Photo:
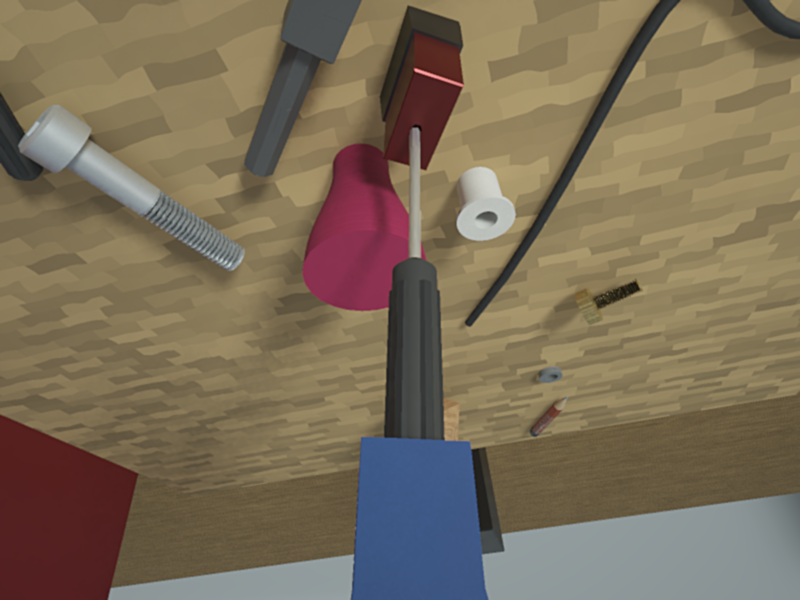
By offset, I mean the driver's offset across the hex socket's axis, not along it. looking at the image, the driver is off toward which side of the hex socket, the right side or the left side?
the left side
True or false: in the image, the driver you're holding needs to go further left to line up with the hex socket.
False
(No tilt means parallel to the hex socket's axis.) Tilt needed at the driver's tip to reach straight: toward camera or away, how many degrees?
Away, 7°
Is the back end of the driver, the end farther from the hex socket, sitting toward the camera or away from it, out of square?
Away from it
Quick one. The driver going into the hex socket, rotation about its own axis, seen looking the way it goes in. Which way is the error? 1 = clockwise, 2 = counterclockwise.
2
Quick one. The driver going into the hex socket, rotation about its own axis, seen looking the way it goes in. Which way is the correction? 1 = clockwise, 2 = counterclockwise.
1
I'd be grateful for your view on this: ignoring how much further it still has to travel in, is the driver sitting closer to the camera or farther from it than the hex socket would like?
farther
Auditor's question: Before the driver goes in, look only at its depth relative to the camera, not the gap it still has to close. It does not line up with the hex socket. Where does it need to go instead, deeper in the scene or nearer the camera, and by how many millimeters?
Nearer the camera, 0.6 mm
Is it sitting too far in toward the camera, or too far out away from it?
Too far out away from it
